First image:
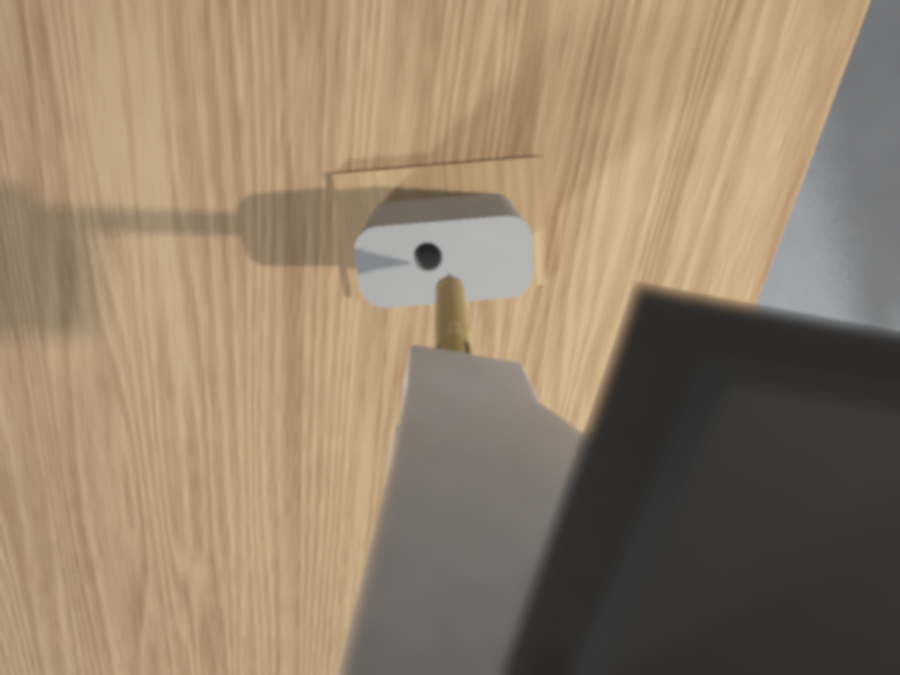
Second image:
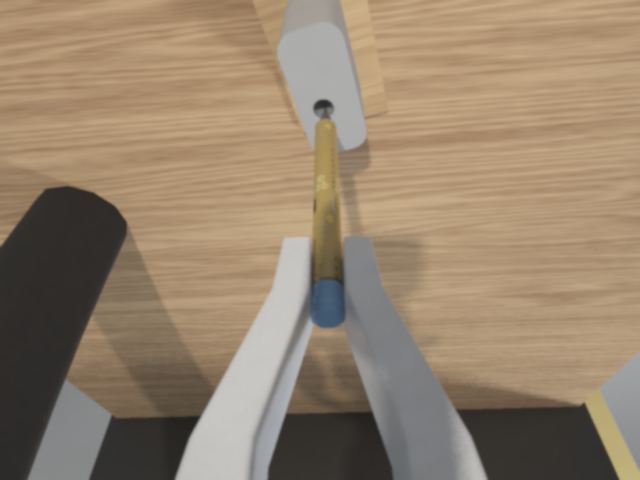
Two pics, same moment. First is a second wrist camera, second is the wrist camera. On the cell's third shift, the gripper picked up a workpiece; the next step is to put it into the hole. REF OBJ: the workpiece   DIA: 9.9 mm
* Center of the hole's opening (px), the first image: (427, 256)
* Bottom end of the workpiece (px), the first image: (448, 274)
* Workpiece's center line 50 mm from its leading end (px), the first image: (452, 326)
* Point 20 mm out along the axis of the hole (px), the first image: (426, 271)
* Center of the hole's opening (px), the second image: (323, 109)
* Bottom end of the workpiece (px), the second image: (325, 108)
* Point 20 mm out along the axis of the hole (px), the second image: (323, 130)
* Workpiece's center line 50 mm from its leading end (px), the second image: (326, 171)
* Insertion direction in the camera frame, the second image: [0.00, -0.73, 0.68]
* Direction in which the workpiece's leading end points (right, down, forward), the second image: [0.00, -0.73, 0.68]
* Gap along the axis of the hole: 15 mm
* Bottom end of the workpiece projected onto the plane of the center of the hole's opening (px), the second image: (325, 94)
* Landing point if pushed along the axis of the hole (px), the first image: (448, 263)
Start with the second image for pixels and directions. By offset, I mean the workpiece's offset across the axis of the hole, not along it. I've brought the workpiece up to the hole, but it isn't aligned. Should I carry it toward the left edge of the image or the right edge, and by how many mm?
The left edge, 1 mm
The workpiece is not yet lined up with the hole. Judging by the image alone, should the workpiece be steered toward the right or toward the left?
Toward the left
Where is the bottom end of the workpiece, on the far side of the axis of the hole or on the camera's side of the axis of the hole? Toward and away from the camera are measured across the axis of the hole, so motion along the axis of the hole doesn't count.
Camera's side
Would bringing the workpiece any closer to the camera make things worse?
Yes
